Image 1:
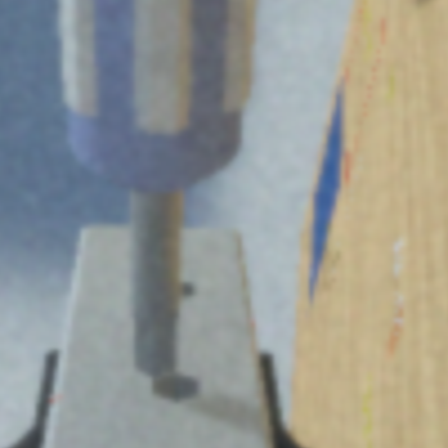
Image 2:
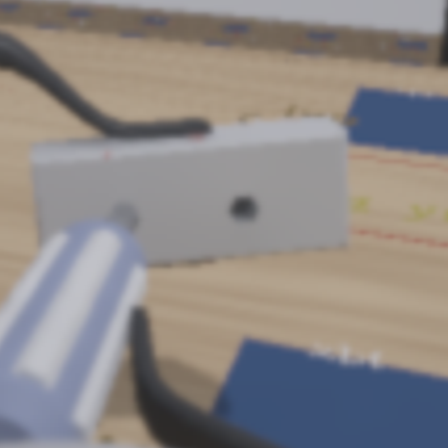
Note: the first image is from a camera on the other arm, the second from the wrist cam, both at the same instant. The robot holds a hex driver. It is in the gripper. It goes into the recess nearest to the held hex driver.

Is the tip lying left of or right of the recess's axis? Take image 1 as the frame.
Left
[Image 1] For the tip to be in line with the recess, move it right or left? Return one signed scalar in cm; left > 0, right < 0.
-0.2
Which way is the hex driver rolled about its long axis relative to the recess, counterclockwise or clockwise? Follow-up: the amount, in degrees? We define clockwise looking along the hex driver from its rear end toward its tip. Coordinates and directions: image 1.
Unclear from this view: probably between 22 deg clockwise and 14 deg counterclockwise. I'd look again from closer, or from another side.
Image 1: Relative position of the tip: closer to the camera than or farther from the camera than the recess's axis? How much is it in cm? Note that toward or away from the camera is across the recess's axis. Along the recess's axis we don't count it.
0.0 cm
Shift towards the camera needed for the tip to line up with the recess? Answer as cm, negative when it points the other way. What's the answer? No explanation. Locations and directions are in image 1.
0.0
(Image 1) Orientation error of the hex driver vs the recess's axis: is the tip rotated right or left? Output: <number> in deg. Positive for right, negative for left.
0
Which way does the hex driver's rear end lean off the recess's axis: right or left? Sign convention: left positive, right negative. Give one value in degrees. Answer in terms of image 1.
0
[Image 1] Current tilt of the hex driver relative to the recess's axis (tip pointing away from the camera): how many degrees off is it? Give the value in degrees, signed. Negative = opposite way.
+13
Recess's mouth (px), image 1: (175, 387)
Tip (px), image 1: (155, 362)
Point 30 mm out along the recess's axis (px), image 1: (179, 161)
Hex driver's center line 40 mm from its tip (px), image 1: (156, 80)
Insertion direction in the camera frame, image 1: [-0.02, 0.94, 0.33]
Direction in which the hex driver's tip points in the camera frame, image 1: [-0.01, 0.84, 0.54]
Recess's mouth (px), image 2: (124, 220)
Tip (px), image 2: (125, 213)
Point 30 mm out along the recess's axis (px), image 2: (136, 268)
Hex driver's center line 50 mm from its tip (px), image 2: (77, 304)
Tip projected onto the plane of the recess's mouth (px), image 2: (123, 209)
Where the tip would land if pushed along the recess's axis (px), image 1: (155, 386)
